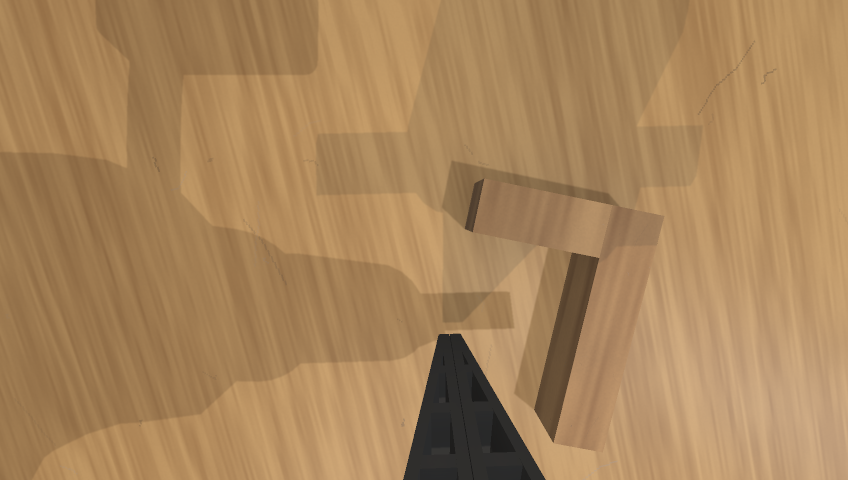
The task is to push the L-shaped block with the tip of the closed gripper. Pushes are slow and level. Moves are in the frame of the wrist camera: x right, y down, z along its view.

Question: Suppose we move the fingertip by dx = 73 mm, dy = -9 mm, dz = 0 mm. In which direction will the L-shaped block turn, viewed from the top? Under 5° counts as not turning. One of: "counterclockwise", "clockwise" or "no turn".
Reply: counterclockwise

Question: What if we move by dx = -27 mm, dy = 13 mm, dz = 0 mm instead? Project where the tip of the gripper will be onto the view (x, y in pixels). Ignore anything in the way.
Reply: (373, 383)

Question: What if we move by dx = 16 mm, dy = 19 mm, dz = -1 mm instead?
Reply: (496, 400)

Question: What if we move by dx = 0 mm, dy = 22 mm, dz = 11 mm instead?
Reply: (447, 393)

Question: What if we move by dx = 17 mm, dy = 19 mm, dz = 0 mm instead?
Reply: (497, 400)
